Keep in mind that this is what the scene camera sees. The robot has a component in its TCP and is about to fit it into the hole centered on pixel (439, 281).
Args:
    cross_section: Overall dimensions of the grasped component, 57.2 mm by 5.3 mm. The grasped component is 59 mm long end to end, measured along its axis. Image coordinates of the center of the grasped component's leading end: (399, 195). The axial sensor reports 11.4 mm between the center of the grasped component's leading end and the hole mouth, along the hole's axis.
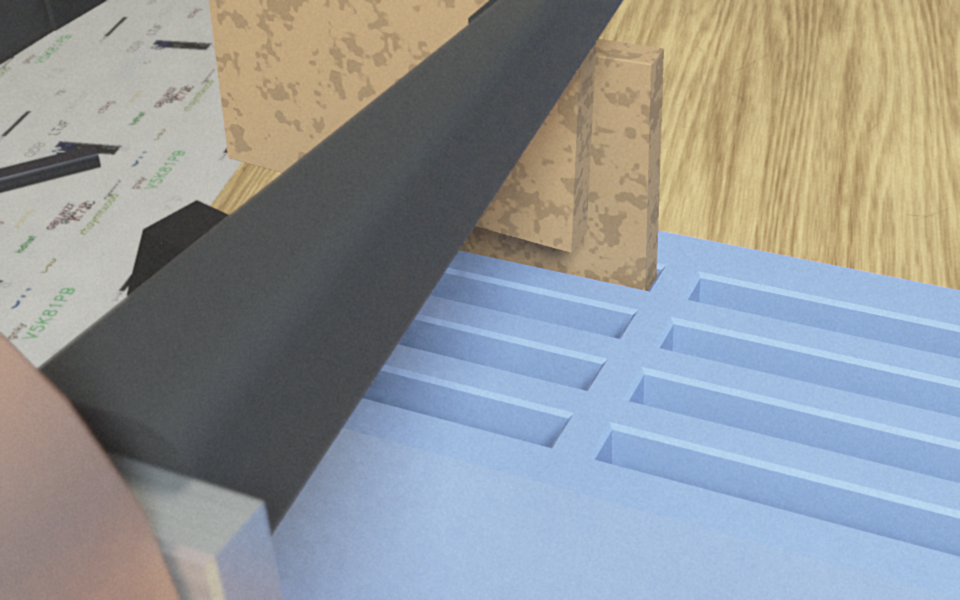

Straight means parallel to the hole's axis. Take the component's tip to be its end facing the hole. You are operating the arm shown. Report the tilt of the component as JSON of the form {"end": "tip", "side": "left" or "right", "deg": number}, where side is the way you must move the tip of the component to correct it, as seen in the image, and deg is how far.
{"end": "tip", "side": "right", "deg": 2}
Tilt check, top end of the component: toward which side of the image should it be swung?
Left
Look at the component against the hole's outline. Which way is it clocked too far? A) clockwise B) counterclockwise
A
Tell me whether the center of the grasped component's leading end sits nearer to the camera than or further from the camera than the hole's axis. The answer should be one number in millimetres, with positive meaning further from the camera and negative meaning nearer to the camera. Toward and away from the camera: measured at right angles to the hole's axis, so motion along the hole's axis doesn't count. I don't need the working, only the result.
6
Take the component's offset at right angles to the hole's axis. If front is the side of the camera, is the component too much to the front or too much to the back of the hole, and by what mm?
Too much to the back, 6 mm.
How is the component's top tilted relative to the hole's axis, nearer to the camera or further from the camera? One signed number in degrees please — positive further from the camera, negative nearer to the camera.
-1
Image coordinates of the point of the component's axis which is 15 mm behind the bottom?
(396, 104)
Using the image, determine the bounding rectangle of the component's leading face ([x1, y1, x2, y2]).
[228, 143, 586, 253]
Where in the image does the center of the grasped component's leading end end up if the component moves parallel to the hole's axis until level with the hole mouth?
(405, 260)
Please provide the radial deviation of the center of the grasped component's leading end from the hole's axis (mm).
8
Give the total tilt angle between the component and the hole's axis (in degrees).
3
